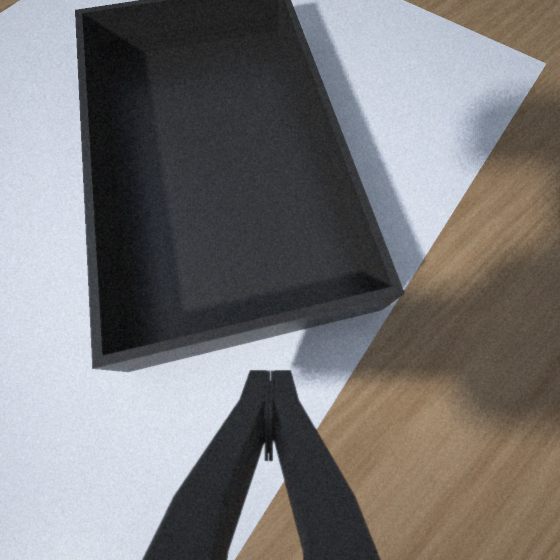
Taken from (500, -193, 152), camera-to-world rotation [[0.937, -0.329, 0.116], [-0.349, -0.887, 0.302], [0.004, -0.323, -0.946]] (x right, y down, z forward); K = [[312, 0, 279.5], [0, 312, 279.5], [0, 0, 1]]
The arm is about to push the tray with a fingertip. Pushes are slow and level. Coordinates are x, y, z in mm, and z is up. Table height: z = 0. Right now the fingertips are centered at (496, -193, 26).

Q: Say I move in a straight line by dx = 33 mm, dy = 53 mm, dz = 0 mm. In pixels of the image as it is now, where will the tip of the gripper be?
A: (300, 243)

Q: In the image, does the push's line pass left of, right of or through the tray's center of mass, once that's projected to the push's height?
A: Right of it

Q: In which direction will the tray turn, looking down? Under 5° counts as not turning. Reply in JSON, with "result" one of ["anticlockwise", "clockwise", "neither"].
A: {"result": "anticlockwise"}

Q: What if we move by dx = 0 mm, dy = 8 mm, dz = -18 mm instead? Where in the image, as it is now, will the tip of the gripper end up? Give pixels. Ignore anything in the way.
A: (265, 371)

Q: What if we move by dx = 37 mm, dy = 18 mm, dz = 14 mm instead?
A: (345, 305)

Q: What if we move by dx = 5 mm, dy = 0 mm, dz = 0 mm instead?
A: (282, 385)
